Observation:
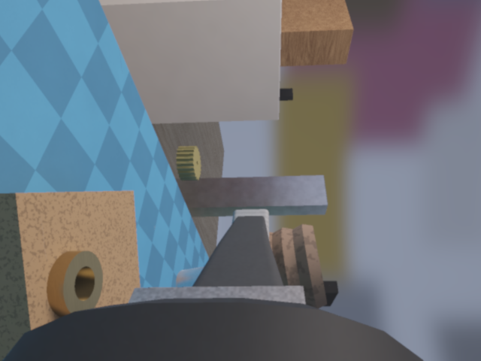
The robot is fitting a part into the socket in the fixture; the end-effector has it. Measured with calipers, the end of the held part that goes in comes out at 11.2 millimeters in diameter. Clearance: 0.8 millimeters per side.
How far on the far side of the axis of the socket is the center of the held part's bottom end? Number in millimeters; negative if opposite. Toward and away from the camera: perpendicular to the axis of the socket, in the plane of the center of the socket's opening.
1.1

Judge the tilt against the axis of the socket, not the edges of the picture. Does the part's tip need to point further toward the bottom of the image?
No

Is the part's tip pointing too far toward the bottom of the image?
Yes

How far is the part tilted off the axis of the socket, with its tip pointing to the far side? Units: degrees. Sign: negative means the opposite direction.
9
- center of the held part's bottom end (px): (182, 285)
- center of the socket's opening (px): (85, 283)
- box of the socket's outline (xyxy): [74, 266, 94, 300]
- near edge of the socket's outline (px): (74, 283)
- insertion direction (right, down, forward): [-1.00, 0.02, 0.04]
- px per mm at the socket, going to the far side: 1.6
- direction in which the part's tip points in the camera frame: [-0.97, 0.18, 0.17]
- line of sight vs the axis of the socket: 59°
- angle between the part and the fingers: 89°
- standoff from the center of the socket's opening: 37.0 mm
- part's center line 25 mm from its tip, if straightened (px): (249, 284)
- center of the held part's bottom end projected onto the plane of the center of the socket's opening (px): (86, 286)
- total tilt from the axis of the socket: 12°
